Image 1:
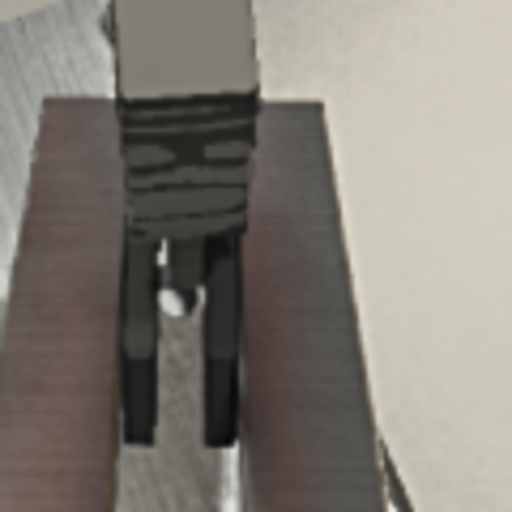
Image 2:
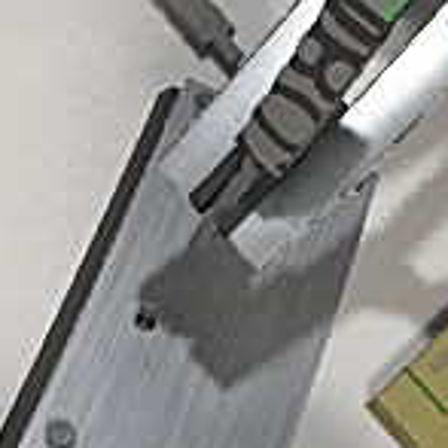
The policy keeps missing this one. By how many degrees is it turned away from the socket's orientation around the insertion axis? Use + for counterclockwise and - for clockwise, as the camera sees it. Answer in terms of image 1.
-18°
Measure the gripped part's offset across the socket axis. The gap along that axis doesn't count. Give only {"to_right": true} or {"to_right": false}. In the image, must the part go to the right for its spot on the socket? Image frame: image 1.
{"to_right": false}
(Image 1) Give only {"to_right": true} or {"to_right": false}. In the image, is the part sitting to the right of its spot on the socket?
{"to_right": true}
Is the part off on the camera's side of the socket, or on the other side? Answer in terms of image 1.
the camera's side
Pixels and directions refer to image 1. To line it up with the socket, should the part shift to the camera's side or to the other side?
the other side
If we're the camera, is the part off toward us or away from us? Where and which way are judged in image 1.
toward us
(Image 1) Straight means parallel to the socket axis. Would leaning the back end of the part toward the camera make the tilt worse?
Yes
